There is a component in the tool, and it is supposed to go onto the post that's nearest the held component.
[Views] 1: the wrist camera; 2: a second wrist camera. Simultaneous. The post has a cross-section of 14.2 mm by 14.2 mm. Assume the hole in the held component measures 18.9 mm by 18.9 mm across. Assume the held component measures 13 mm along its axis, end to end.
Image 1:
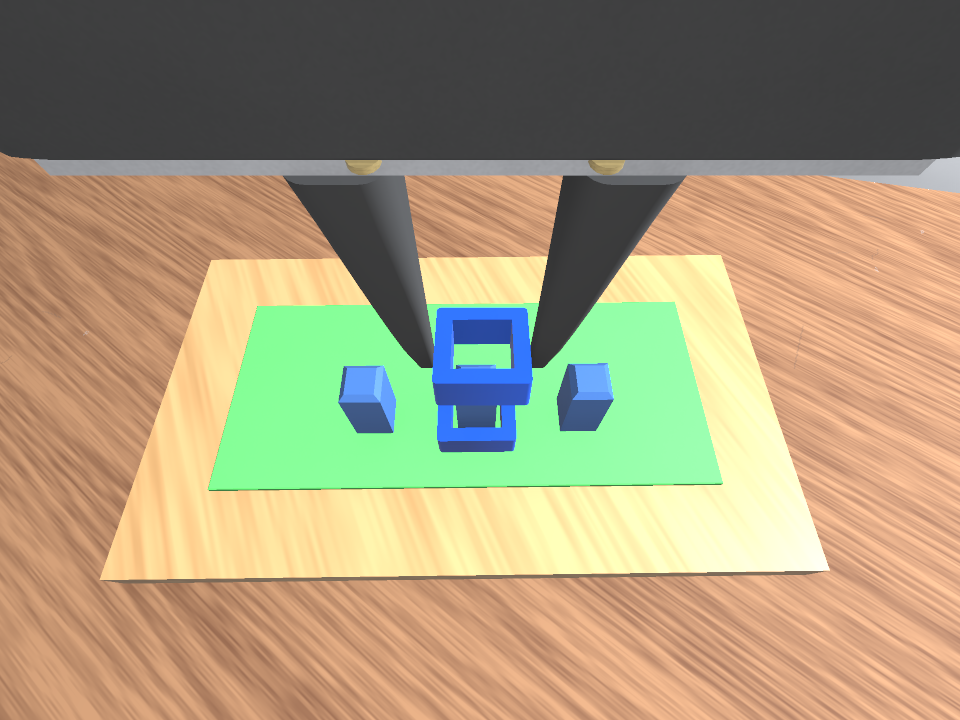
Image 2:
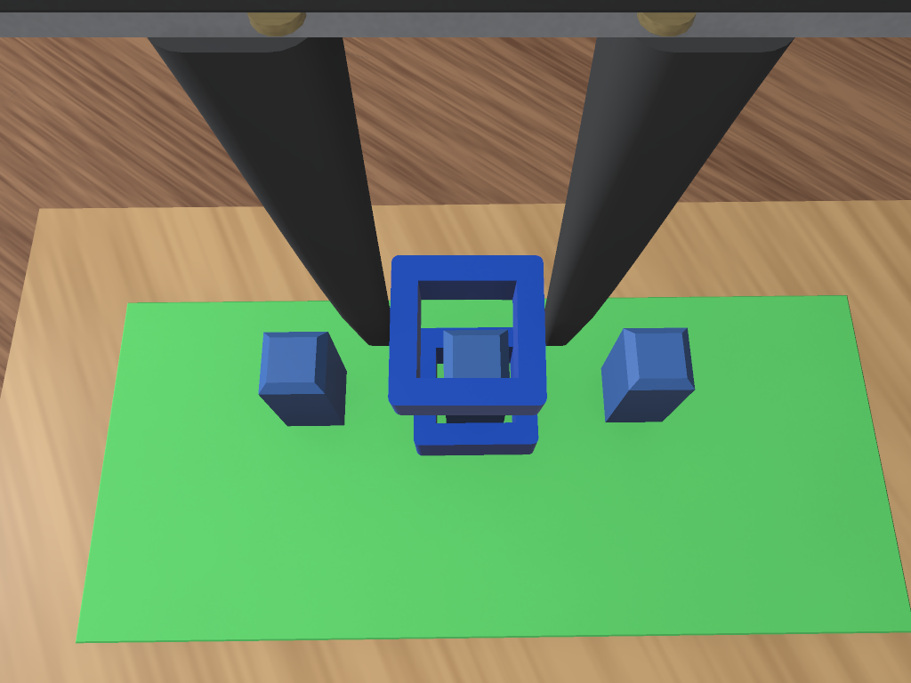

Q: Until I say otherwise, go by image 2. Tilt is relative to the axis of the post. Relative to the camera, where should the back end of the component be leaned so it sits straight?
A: Away from the camera
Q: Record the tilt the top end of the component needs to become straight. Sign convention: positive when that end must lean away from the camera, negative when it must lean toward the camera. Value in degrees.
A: 6°
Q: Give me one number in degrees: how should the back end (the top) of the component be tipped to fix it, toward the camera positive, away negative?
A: -6°
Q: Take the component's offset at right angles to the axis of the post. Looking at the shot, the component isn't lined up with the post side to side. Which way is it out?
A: Left
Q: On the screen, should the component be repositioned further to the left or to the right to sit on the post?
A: It should be repositioned further to the right.
